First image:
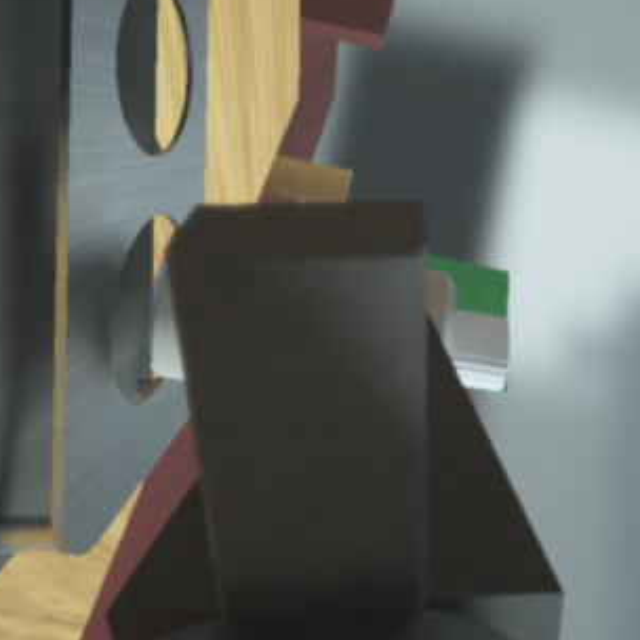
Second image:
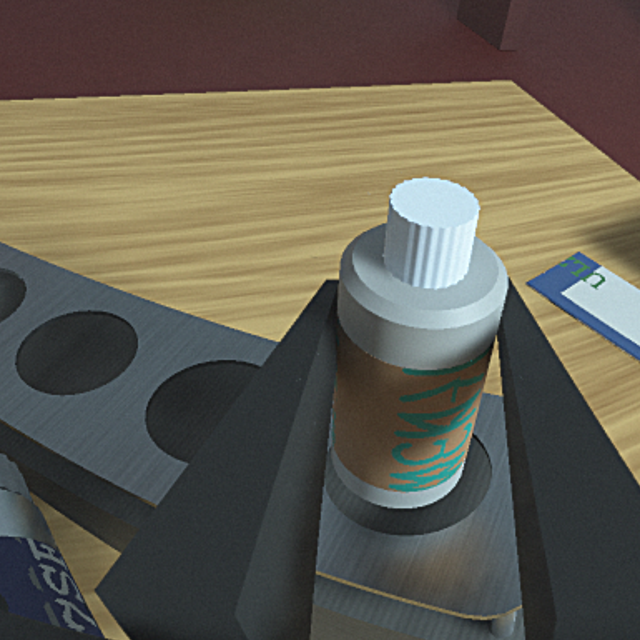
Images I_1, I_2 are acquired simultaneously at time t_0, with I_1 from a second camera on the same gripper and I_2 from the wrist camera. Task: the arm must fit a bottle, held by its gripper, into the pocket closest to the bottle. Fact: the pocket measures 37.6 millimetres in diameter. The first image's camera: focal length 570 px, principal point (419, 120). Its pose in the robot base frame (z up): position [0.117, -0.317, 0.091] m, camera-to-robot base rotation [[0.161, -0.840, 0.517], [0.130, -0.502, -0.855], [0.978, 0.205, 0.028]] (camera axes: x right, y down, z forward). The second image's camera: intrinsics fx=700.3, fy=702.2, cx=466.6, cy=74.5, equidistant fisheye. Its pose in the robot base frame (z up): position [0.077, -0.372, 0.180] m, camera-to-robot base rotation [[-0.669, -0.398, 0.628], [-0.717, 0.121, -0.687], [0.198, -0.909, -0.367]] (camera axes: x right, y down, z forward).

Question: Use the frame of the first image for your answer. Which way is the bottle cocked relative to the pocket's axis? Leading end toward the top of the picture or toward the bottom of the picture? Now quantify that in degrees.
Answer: 8° up
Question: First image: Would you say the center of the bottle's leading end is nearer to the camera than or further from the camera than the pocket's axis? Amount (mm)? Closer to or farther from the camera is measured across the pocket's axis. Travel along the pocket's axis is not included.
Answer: 2.4 mm nearer
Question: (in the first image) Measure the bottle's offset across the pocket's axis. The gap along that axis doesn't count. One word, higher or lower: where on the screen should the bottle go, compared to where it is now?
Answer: lower
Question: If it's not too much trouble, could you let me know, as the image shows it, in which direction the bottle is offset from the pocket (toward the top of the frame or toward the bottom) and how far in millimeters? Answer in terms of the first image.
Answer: Toward the top of the frame, 0.6 mm
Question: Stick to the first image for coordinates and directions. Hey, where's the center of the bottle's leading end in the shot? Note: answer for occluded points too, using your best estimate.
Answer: (176, 300)
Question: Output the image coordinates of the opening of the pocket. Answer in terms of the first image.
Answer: (155, 304)
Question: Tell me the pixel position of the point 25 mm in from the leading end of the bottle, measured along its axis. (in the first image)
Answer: (294, 320)
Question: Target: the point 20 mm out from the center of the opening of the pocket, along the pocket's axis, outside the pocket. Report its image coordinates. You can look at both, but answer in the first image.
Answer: (250, 304)
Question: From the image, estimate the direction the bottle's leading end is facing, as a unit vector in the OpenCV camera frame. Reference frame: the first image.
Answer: [-0.99, -0.16, 0.00]
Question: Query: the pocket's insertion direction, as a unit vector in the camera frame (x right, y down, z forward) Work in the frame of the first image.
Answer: [-1.00, -0.02, -0.03]
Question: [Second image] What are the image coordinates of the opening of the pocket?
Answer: (407, 468)
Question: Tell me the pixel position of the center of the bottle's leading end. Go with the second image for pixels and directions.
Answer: (397, 459)
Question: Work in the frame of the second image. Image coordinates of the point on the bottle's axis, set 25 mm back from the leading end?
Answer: (407, 386)
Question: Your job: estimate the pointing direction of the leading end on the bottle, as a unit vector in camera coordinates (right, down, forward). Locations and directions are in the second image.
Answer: [-0.15, 0.91, 0.38]
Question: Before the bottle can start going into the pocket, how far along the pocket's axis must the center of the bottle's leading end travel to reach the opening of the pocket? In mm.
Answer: 5.2 mm
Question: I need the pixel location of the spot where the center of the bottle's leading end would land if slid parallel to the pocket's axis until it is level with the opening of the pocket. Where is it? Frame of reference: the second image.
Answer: (398, 473)
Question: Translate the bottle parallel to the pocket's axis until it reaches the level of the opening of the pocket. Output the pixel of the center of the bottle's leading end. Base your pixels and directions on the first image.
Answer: (151, 300)
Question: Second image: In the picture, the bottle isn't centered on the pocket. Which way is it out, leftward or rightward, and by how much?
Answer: Leftward, 2.0 mm
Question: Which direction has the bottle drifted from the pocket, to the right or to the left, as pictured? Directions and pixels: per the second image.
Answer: It has drifted to the left.
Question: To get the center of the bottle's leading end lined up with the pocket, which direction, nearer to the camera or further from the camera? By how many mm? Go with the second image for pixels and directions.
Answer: 1.4 mm further
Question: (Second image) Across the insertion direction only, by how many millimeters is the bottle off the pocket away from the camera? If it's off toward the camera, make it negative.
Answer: -1.4 mm
